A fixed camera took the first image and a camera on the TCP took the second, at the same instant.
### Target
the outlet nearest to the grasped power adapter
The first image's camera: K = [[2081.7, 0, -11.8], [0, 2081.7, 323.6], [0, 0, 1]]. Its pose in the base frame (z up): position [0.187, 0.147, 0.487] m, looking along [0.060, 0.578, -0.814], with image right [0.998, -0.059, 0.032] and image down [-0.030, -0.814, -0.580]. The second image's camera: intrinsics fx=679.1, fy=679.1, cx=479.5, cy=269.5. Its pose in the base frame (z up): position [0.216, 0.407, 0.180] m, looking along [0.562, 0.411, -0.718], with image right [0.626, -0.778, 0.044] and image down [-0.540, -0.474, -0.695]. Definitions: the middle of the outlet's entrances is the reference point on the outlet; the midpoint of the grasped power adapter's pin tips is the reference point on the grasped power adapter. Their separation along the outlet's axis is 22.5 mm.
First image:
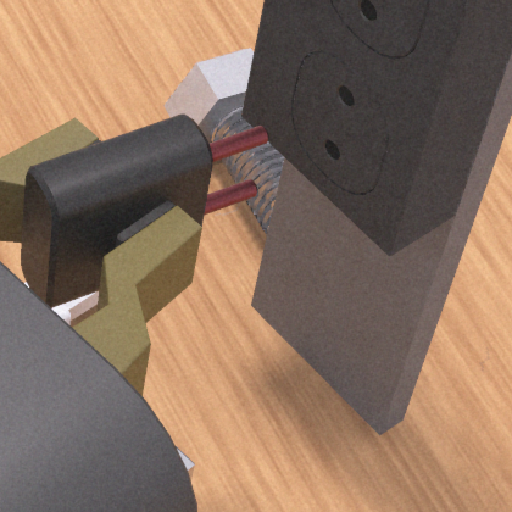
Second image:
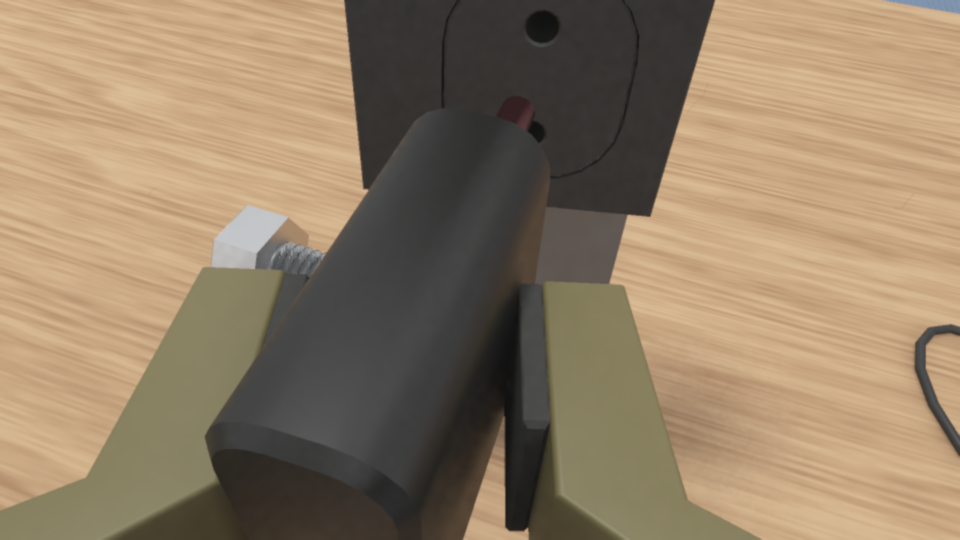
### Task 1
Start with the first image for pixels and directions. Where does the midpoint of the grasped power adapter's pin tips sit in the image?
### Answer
[259, 160]
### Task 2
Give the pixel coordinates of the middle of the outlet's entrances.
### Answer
[338, 124]
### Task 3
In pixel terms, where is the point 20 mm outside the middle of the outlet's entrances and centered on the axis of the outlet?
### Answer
[273, 162]
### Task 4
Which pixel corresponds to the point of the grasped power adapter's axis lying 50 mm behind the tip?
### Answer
[63, 231]
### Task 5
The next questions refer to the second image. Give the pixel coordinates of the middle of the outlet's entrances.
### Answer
[535, 85]
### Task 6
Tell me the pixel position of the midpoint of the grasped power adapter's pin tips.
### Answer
[513, 168]
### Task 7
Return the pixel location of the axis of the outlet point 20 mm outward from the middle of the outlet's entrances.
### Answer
[530, 160]
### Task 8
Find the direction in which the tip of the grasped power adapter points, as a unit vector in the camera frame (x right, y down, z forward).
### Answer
[0.30, -0.68, 0.67]
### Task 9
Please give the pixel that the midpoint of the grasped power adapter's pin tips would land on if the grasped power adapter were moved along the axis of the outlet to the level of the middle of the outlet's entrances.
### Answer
[522, 83]
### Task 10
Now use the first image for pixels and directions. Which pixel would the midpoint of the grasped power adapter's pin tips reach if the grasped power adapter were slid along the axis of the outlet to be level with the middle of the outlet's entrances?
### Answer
[332, 118]
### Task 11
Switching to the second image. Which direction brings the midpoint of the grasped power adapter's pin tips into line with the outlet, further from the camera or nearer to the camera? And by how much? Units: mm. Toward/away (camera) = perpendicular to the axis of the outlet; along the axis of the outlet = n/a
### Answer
further, 0.2 mm
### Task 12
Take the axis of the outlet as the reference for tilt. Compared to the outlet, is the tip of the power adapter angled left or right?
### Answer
Right.
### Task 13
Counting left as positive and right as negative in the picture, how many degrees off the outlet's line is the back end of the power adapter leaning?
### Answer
12°
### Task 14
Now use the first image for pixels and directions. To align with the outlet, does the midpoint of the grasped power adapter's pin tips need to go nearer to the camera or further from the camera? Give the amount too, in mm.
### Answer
nearer, 0.9 mm
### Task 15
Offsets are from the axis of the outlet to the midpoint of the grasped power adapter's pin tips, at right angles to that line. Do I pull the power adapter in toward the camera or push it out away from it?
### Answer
Pull it in toward the camera, 0.9 mm.
